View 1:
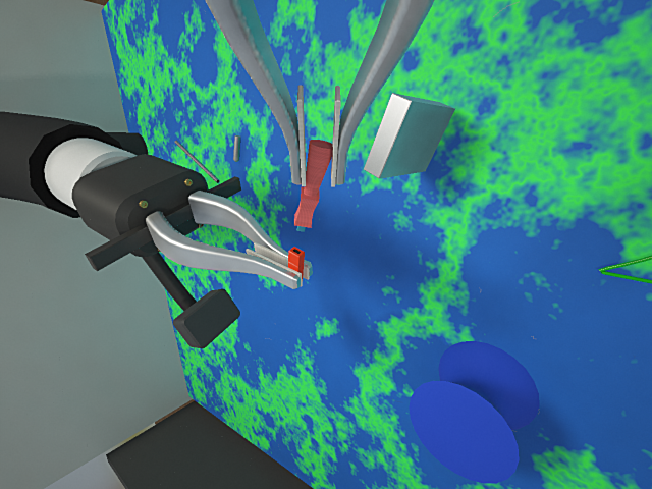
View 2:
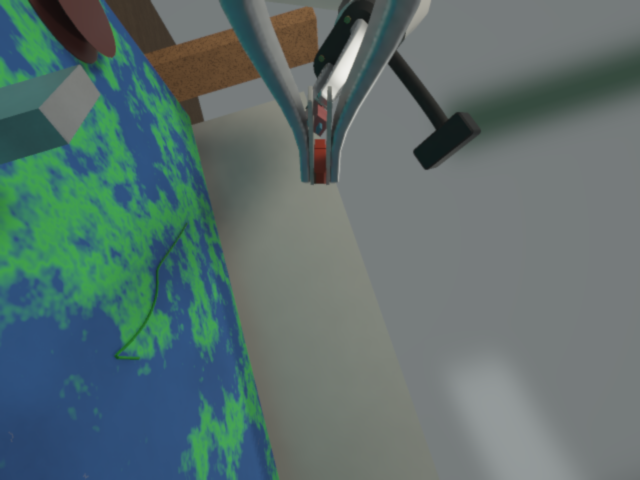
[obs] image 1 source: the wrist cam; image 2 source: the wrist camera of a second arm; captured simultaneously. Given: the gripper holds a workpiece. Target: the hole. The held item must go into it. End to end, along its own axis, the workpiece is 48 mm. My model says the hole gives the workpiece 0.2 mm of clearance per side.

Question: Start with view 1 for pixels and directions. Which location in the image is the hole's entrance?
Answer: (296, 251)
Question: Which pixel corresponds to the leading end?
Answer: (300, 230)
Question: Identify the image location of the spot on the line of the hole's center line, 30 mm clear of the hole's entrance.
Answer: (299, 203)
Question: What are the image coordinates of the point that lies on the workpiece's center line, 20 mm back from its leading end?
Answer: (308, 199)
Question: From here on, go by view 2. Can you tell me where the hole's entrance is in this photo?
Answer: (319, 145)
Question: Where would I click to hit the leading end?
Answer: (318, 131)
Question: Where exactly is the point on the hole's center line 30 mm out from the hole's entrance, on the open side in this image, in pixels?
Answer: (319, 112)
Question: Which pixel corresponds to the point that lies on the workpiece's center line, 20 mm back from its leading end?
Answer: (319, 116)
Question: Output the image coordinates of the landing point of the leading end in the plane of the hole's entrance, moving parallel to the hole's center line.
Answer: (318, 147)
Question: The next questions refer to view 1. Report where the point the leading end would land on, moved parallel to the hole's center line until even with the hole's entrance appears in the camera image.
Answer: (299, 251)
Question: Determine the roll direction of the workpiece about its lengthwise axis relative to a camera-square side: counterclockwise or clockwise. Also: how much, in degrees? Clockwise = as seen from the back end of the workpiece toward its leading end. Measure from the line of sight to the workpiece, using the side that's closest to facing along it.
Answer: Can't tell exactly from this view: somewhere between 23.0° clockwise and 27.0° counterclockwise. A closer look or another angle would help.
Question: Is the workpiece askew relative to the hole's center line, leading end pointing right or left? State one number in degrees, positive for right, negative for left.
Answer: -7.3
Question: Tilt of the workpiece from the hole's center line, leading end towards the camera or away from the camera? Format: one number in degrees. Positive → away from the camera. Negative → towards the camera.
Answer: 5.5
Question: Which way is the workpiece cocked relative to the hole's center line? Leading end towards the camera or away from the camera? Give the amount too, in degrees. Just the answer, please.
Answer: away, 5.5°
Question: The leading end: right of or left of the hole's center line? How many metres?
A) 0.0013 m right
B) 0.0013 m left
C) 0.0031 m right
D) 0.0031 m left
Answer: A
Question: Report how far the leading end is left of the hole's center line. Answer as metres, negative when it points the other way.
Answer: -0.0013
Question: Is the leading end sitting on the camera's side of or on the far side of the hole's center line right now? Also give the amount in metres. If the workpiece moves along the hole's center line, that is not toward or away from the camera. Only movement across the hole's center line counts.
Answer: camera's side, 0.0002 m
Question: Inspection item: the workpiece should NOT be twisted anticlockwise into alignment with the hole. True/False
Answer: True
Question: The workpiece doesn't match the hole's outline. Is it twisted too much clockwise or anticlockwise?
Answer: anticlockwise
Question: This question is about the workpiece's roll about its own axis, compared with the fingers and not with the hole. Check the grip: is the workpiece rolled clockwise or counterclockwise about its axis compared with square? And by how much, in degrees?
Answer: Hard to tell from this view: probably between 13.0° clockwise and 19.0° counterclockwise. A closer look or another angle would help.
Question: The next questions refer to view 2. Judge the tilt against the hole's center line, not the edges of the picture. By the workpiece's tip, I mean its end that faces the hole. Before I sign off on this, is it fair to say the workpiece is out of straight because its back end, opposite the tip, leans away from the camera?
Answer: Yes
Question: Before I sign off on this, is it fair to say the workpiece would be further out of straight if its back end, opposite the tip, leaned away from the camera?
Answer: Yes
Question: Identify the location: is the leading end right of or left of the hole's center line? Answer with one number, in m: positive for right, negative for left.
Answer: -0.0006
